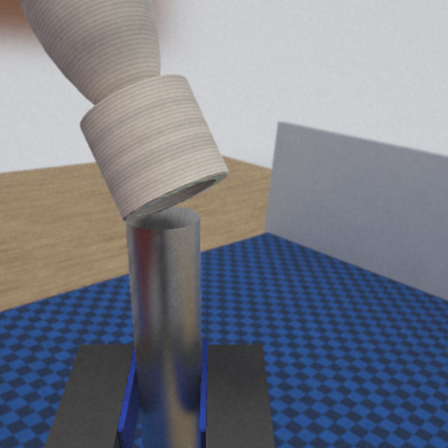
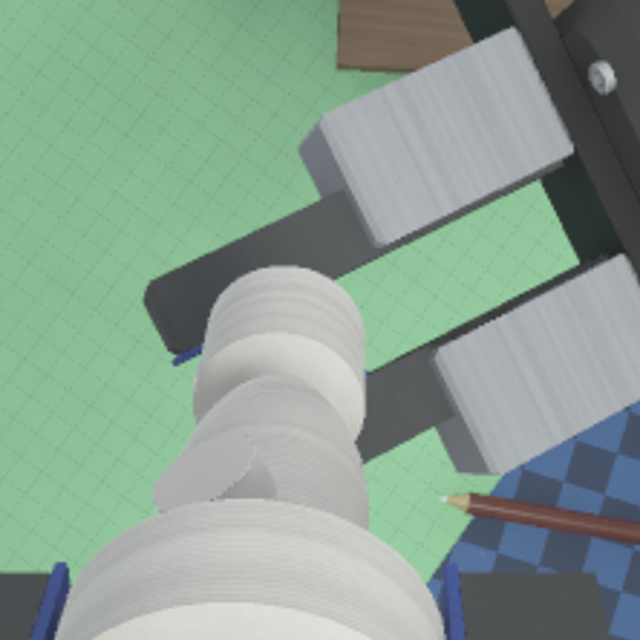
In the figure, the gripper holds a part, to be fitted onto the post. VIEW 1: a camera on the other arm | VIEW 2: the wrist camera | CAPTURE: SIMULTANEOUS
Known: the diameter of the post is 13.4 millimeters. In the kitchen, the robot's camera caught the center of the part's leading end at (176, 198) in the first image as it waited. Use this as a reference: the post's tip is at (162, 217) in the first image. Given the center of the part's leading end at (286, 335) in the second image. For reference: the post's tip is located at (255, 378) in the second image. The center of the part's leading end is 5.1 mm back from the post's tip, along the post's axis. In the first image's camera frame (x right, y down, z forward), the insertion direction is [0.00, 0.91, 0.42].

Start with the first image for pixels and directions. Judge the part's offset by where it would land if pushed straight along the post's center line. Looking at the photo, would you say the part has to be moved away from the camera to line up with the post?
Yes

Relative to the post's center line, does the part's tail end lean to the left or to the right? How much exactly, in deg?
Left, 22°

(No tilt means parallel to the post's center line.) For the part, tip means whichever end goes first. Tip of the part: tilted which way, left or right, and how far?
22° to the right

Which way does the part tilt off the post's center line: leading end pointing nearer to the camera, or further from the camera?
Nearer

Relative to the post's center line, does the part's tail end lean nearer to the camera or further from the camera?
Further
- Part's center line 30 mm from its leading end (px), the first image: (100, 30)
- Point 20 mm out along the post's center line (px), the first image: (157, 100)
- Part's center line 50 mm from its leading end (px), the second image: (258, 604)
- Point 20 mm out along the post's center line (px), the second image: (264, 377)
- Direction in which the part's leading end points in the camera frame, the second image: [0.02, -0.53, 0.84]
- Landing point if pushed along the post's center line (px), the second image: (283, 337)
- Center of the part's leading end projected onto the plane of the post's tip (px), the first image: (177, 227)

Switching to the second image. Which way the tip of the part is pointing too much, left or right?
It points too much to the right.

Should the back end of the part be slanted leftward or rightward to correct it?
It should be slanted rightward.
